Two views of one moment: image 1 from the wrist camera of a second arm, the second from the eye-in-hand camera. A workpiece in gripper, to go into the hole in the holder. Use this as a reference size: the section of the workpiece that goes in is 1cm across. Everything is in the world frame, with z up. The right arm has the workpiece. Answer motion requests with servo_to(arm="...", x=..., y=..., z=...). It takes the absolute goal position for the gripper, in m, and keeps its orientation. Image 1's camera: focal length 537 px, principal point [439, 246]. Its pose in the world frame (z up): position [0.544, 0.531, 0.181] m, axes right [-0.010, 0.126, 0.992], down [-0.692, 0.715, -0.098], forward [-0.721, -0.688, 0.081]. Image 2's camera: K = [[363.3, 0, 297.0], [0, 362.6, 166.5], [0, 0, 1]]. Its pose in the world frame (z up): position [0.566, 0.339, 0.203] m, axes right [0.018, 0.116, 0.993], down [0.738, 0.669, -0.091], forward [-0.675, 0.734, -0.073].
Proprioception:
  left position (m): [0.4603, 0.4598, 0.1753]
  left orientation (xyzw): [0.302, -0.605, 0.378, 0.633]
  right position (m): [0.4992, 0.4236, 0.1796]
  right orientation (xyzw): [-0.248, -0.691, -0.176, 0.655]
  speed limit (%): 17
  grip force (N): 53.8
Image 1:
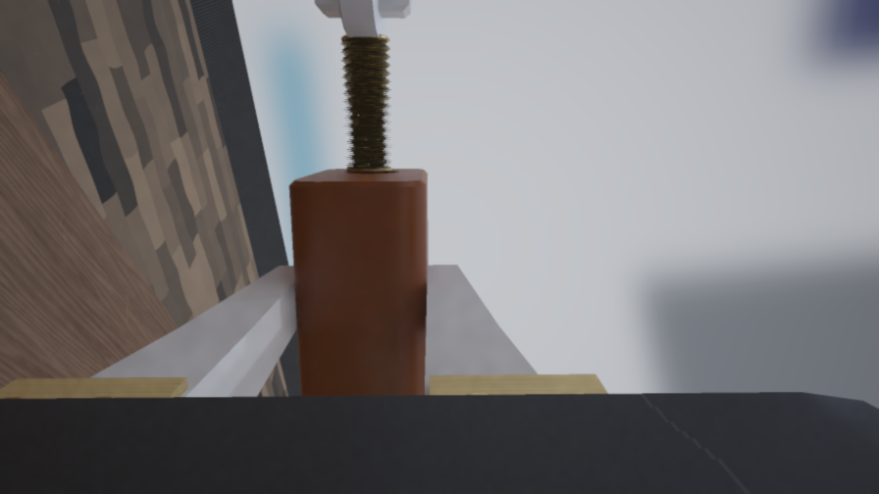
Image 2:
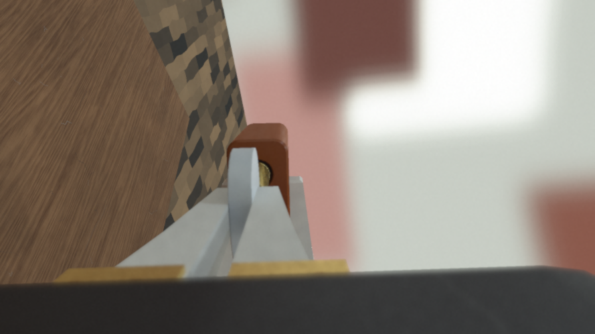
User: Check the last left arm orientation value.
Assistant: [0.302, -0.605, 0.378, 0.633]
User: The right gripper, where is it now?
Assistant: [0.4992, 0.4236, 0.1796]
